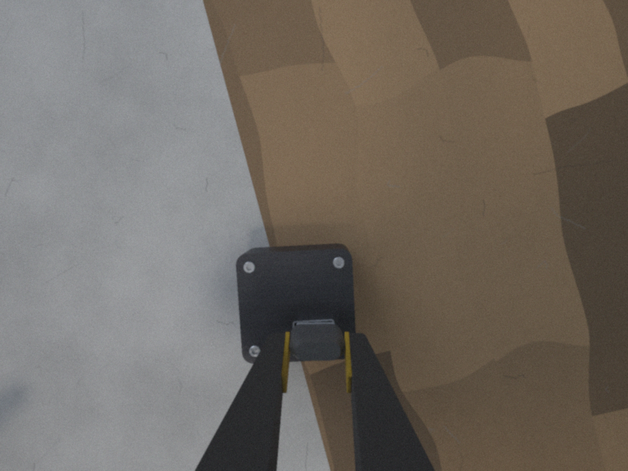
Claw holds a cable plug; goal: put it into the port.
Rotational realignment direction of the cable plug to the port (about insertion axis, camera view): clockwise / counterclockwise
counterclockwise

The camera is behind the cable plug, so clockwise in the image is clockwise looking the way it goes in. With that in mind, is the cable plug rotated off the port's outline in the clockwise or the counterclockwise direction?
It's rotated off in the clockwise direction.

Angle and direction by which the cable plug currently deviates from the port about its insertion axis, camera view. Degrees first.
3° clockwise

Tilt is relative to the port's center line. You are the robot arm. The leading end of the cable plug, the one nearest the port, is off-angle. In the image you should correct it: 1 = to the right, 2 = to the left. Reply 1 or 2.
1

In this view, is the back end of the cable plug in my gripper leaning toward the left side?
No

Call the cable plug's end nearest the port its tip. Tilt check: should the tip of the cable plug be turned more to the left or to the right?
right

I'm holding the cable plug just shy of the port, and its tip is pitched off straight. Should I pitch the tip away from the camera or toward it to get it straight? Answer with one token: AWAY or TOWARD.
TOWARD

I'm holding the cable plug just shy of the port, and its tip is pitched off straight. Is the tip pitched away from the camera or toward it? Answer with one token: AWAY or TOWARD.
AWAY

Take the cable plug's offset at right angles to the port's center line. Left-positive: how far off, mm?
-1 mm
